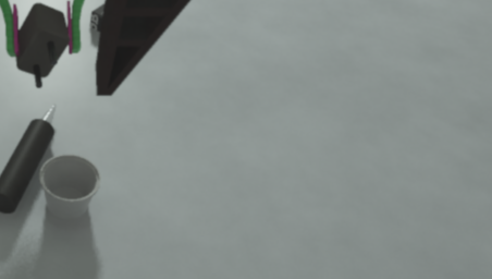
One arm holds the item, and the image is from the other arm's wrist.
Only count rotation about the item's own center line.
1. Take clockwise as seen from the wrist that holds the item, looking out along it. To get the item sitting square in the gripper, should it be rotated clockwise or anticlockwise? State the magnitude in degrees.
Clockwise, 31.5°
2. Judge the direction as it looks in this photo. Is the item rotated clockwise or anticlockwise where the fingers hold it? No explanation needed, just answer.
Clockwise
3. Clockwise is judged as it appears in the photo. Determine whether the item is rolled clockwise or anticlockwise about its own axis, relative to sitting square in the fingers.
Clockwise
